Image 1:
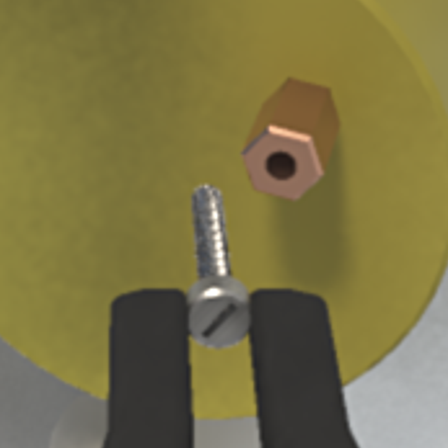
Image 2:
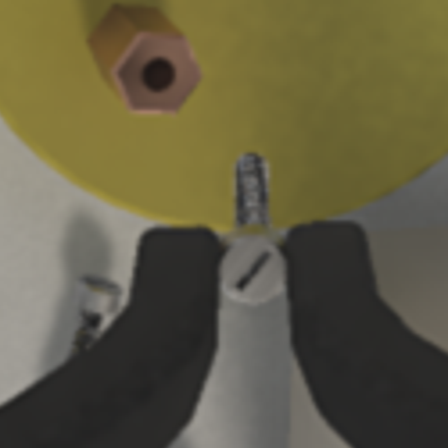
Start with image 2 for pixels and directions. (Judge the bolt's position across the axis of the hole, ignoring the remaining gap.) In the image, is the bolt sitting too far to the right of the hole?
Yes

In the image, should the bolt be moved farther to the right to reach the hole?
No

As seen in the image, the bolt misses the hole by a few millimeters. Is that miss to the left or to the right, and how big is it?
To the right, 4.5 mm

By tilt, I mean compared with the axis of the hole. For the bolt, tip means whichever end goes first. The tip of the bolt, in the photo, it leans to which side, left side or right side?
right

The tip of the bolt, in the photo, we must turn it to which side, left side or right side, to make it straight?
left

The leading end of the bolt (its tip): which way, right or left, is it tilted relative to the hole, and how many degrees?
Right, 15°

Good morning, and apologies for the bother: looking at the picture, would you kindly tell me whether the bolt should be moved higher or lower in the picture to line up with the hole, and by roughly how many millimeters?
Higher, by 4.5 mm

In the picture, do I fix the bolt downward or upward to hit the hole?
Fix it upward in the picture.

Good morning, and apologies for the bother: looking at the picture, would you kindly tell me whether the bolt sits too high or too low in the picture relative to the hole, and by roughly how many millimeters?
Too low, by 4.5 mm

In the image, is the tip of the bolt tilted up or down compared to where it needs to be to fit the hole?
up
